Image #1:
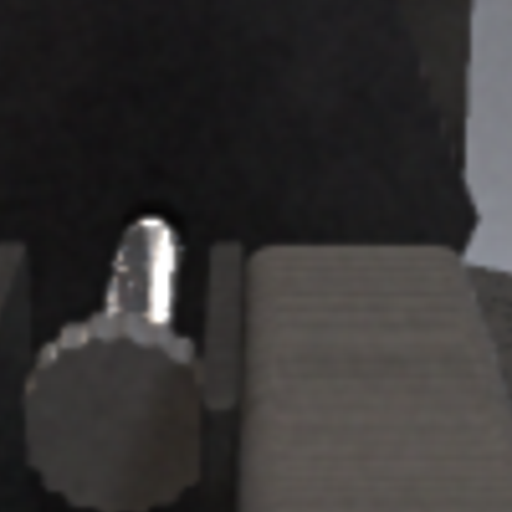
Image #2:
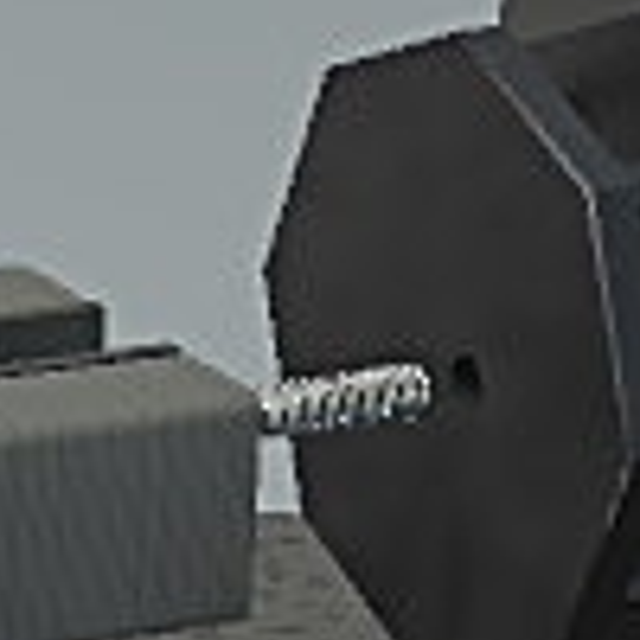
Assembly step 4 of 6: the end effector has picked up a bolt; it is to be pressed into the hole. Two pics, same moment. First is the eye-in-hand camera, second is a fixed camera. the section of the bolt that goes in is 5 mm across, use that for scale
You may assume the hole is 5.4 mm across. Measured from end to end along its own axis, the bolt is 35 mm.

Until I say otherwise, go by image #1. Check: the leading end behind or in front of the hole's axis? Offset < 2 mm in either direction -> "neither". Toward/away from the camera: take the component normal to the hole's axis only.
neither
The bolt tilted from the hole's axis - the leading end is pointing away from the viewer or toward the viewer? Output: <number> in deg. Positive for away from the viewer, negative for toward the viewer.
0
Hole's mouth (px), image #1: (153, 230)
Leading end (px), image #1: (150, 250)
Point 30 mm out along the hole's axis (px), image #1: (129, 366)
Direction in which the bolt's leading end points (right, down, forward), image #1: [0.01, -0.42, 0.91]
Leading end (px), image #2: (416, 390)
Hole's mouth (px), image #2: (465, 383)
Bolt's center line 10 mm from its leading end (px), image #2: (321, 403)
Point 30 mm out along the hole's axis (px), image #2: (180, 424)
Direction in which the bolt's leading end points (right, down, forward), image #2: [0.89, -0.13, 0.44]
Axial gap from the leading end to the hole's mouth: 5 mm
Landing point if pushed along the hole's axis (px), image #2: (466, 383)
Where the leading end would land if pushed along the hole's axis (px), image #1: (154, 230)
